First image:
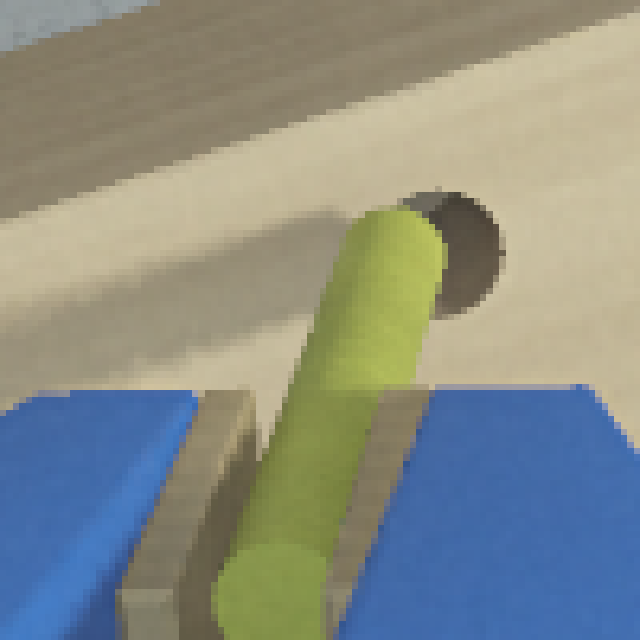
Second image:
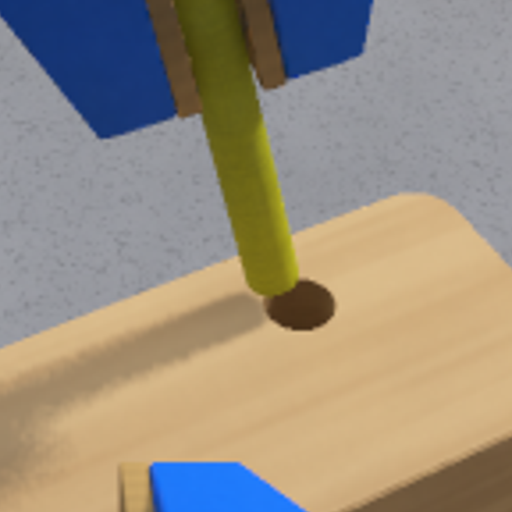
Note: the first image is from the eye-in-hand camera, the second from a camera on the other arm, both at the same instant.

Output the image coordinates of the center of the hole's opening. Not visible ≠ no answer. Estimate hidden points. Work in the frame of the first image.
[436, 255]
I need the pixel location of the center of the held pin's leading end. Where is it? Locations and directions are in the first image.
[393, 255]
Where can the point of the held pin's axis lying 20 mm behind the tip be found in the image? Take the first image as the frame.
[349, 392]
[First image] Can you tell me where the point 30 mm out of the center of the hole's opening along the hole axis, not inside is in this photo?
[518, 455]
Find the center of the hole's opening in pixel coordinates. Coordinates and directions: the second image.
[299, 304]
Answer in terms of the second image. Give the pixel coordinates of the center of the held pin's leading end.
[272, 275]
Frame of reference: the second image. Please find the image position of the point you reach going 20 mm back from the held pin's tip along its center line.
[238, 143]
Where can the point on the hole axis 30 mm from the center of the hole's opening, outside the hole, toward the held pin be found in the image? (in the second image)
[319, 85]
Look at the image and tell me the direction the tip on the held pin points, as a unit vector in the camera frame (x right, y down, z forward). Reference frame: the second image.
[0.23, 0.56, 0.79]
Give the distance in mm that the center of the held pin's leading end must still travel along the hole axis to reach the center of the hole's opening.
3.6 mm
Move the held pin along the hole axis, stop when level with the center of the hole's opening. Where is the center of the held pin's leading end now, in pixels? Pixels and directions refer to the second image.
[270, 298]
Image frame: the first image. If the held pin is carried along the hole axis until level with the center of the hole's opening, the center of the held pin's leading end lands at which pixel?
[385, 234]
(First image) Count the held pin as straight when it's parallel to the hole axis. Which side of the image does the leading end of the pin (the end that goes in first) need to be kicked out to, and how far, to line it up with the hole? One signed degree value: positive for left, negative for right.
12.4°
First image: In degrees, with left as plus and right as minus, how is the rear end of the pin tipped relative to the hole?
+12.4°
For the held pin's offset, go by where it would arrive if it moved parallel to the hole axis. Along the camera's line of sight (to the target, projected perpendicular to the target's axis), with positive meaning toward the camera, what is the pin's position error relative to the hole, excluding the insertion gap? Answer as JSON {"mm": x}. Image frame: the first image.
{"mm": 2.2}
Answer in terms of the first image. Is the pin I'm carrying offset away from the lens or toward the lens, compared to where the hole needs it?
It's offset toward the lens.
